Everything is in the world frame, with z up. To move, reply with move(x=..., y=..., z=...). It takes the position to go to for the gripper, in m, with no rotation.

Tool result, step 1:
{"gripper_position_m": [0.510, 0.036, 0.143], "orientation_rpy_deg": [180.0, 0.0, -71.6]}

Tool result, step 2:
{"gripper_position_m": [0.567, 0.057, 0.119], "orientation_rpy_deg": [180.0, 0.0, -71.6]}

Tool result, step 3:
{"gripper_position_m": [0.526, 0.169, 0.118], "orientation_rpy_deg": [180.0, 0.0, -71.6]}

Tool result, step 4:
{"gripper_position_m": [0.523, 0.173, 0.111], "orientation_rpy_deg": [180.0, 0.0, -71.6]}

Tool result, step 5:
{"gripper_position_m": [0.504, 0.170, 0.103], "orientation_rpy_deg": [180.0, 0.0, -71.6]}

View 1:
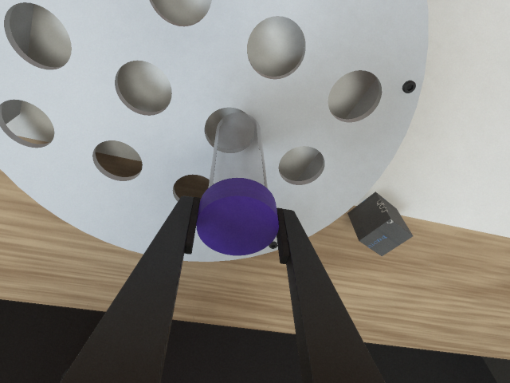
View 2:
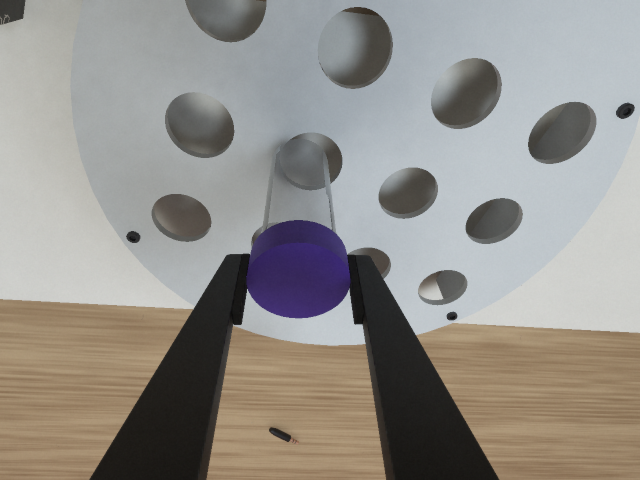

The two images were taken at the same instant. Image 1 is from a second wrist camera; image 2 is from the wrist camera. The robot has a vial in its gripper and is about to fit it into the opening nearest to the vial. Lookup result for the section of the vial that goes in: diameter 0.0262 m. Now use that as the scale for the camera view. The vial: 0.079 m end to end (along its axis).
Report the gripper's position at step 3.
[0.526, 0.169, 0.118]
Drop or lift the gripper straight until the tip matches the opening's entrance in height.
move(x=0.504, y=0.170, z=0.102)
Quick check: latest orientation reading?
[180.0, 0.0, -71.6]
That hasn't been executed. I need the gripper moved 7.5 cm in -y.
move(x=0.504, y=0.095, z=0.103)
